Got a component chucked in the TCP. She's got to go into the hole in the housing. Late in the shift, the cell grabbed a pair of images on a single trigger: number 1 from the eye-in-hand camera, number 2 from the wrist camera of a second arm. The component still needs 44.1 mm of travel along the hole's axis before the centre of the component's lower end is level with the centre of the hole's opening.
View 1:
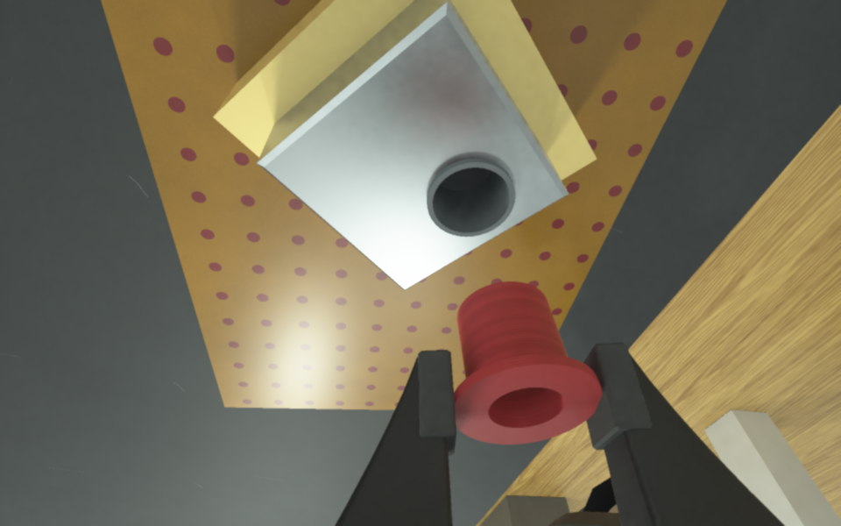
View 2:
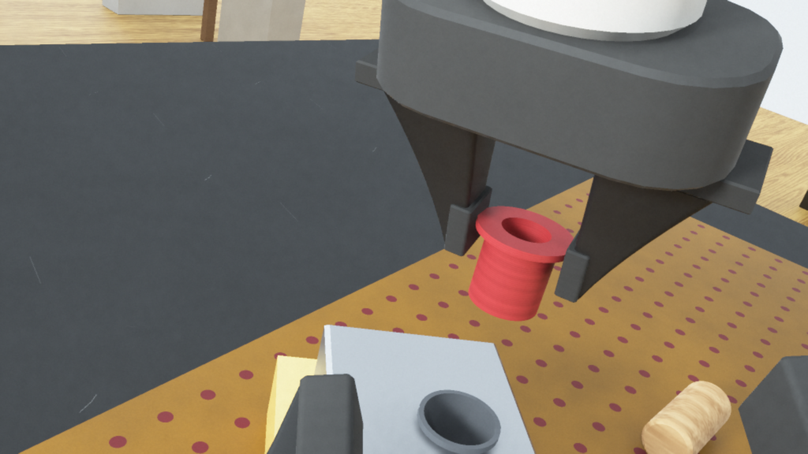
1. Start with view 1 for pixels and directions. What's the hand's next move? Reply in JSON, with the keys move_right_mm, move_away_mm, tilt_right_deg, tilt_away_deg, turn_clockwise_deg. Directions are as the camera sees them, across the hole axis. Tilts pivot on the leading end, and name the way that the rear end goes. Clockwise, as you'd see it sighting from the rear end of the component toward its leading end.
{"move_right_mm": -0.8, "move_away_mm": 0.2, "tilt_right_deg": 0, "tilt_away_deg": 0, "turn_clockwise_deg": 0}
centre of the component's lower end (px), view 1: (502, 314)
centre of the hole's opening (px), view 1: (471, 202)
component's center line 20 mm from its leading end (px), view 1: (522, 395)
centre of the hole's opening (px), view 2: (459, 418)
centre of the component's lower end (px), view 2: (502, 300)
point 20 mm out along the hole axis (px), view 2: (477, 367)
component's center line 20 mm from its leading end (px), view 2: (523, 238)
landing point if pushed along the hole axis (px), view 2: (462, 418)
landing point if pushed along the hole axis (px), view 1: (473, 200)
